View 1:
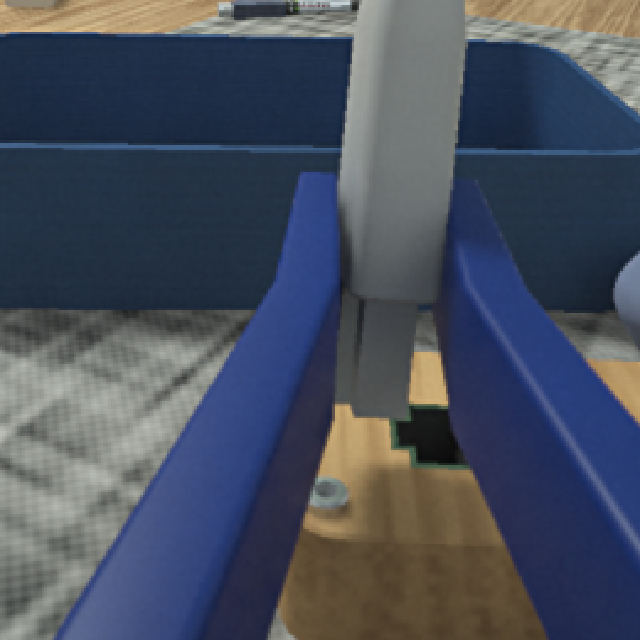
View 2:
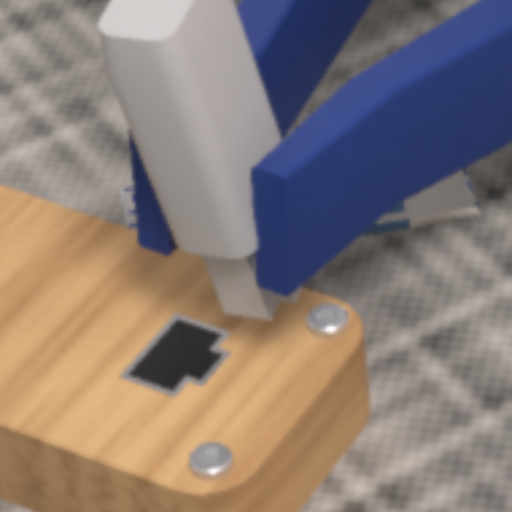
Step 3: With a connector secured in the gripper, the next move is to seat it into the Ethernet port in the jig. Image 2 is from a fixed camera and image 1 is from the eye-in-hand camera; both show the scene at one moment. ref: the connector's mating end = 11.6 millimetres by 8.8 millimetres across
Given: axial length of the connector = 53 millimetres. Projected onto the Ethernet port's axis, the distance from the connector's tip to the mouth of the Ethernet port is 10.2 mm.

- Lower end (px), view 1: (370, 398)
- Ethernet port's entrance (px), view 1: (439, 435)
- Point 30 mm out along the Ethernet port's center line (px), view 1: (451, 228)
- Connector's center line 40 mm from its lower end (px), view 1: (403, 85)
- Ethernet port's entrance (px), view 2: (175, 354)
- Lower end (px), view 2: (264, 285)
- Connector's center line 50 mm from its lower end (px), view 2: (162, 14)
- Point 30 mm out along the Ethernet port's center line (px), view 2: (147, 185)
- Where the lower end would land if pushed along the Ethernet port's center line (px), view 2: (271, 340)
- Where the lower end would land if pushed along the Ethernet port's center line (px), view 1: (366, 471)
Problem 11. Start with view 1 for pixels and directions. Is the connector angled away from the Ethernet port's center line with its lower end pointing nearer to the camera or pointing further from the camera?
Nearer
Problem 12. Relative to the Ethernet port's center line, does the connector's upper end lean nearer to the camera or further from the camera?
Further
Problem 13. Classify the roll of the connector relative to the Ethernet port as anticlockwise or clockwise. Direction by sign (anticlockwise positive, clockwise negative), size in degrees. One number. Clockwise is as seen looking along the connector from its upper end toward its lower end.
+8
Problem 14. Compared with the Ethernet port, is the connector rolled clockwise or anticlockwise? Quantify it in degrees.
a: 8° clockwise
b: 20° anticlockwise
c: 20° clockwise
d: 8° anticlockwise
d
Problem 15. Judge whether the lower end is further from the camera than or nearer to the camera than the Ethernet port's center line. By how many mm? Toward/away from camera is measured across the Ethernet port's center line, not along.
Nearer, 9.1 mm
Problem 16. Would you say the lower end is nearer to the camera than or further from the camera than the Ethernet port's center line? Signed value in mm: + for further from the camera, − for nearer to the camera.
-9.1
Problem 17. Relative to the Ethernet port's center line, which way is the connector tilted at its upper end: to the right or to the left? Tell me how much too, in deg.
Right, 3°
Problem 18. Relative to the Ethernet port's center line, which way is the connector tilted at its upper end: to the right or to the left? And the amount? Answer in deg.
Right, 3°
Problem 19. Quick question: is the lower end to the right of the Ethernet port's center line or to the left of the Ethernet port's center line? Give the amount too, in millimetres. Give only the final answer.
Left, 9.3 mm
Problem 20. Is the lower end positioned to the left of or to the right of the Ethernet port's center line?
Left
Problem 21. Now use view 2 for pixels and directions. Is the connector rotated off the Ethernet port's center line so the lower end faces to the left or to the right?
Right
